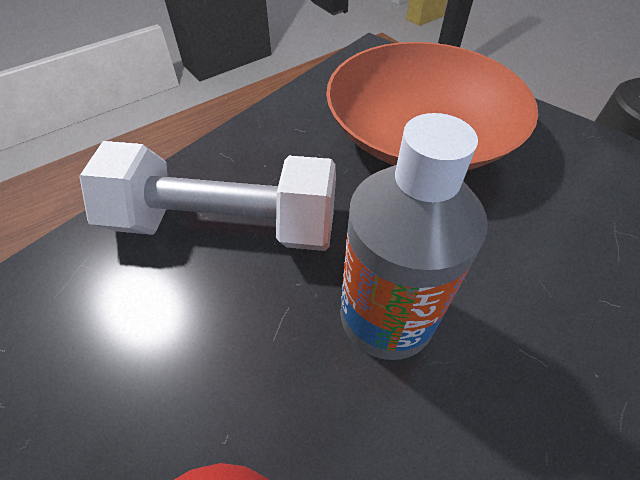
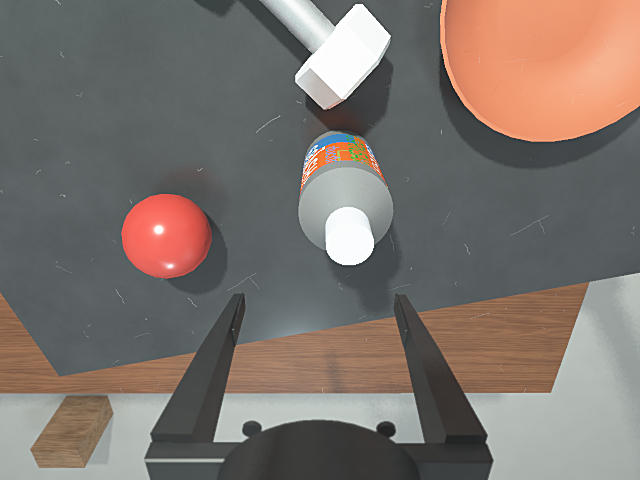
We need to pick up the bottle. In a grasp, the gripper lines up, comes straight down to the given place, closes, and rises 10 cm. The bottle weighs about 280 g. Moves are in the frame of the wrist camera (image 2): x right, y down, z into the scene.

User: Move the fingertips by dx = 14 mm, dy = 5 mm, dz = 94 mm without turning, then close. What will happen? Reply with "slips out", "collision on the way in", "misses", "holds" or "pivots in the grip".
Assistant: misses

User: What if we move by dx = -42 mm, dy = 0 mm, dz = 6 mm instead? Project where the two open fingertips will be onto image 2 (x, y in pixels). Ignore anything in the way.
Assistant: [158, 298] and [302, 299]

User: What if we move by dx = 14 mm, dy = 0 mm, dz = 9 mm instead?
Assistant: [278, 297] and [421, 298]

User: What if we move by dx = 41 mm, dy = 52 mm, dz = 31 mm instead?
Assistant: [333, 391] and [462, 392]

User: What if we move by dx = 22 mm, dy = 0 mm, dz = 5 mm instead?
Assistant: [293, 298] and [438, 299]

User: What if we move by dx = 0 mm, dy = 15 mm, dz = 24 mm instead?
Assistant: [253, 323] and [386, 323]

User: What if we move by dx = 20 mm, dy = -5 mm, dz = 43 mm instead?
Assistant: [294, 280] and [415, 281]

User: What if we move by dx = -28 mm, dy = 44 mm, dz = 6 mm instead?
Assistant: [187, 392] and [332, 393]

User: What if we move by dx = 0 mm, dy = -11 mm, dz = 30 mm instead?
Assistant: [255, 271] and [384, 271]
